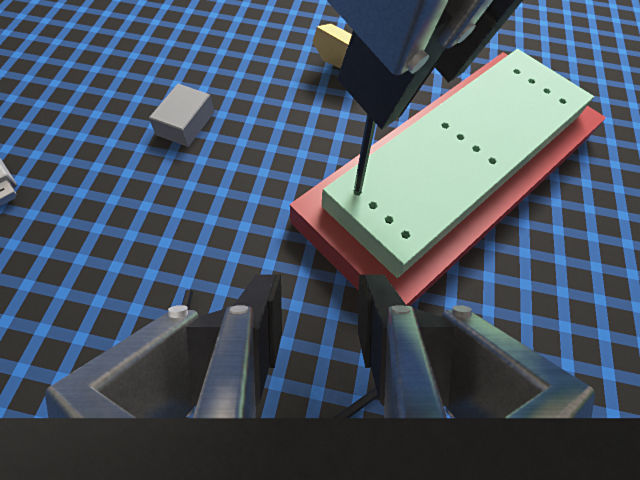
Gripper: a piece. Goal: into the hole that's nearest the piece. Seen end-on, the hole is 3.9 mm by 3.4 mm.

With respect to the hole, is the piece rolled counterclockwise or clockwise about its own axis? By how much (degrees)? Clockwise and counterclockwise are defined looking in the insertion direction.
Can't tell exactly from this view: somewhere between 20 degrees clockwise and 15 degrees counterclockwise. I'd look again from closer, or from another side.
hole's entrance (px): [357, 191]
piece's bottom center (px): [357, 189]
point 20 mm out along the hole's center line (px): [363, 162]
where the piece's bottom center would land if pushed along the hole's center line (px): [357, 191]
